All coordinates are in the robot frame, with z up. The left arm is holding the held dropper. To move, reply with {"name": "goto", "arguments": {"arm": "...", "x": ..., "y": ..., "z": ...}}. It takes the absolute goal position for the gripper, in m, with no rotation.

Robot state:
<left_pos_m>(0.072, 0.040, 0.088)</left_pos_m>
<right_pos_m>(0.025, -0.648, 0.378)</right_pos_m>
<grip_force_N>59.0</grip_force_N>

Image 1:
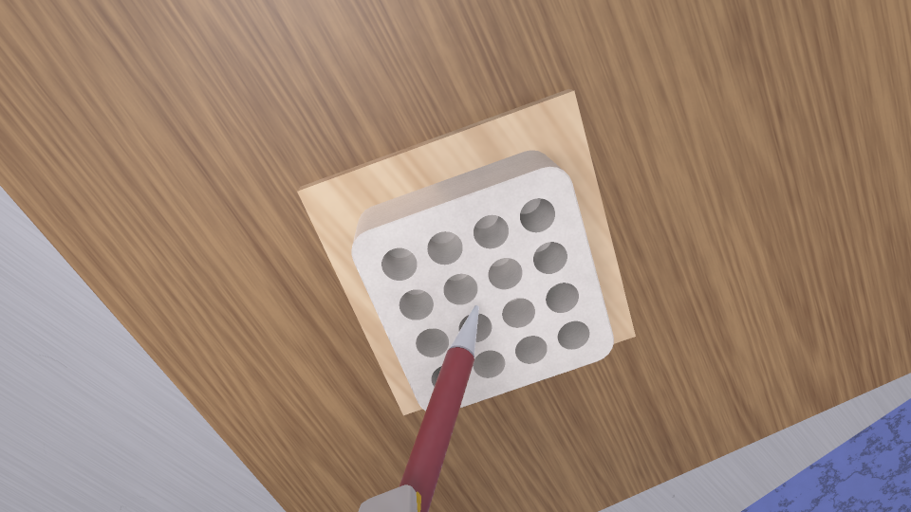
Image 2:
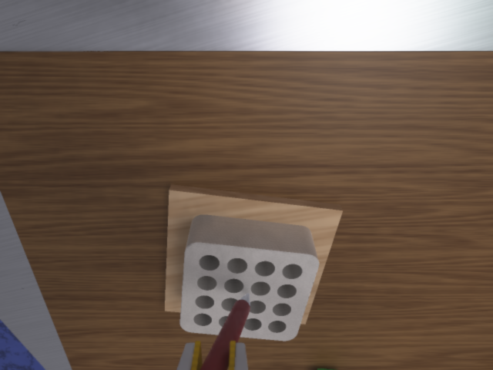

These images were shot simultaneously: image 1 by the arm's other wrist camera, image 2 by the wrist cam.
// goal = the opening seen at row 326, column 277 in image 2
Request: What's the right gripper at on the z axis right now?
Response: 0.378
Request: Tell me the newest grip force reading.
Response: 59.0 N
